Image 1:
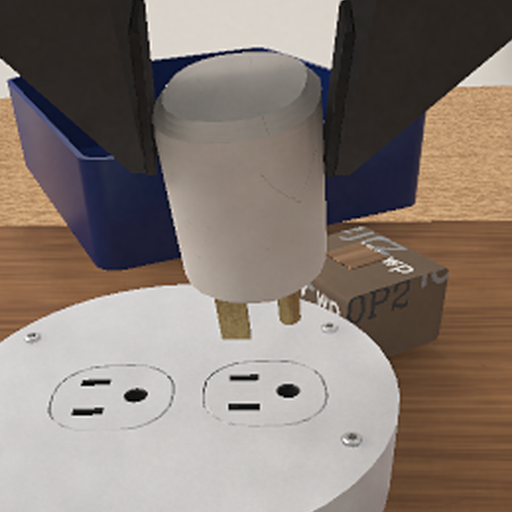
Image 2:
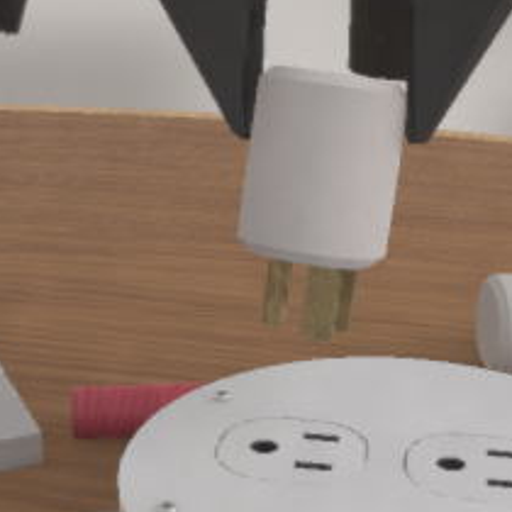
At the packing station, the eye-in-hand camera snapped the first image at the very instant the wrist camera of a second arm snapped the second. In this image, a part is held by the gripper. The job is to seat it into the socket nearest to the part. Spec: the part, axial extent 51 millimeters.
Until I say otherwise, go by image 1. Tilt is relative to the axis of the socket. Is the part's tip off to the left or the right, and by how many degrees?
The right, 5°

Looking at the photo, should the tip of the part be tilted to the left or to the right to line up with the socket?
To the left.

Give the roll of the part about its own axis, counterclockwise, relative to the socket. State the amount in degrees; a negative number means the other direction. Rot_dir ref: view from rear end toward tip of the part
-10
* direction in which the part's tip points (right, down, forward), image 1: [0.12, 0.65, 0.75]

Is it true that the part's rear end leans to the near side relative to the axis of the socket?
yes

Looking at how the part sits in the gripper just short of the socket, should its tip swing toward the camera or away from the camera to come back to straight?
Its tip should swing 12° toward the camera.
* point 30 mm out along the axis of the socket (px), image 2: (296, 311)

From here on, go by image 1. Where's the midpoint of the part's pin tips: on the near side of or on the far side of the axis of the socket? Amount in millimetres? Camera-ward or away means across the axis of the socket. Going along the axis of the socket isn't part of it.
near side, 5.8 mm

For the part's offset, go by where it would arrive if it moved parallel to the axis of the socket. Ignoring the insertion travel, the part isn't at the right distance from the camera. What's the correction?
Move it farther from the camera.
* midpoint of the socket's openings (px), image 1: (264, 391)
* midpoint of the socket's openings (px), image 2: (292, 449)
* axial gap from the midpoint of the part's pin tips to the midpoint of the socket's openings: 23.7 mm
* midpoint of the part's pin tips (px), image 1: (264, 319)
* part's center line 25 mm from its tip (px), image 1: (251, 221)
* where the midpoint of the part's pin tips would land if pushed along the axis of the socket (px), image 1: (265, 405)
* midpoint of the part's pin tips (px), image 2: (299, 330)
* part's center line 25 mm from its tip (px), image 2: (317, 207)

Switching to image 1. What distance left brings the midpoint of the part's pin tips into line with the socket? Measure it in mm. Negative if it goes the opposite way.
0.1
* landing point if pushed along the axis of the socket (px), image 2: (296, 436)
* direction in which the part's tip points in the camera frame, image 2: [-0.14, 0.95, 0.28]
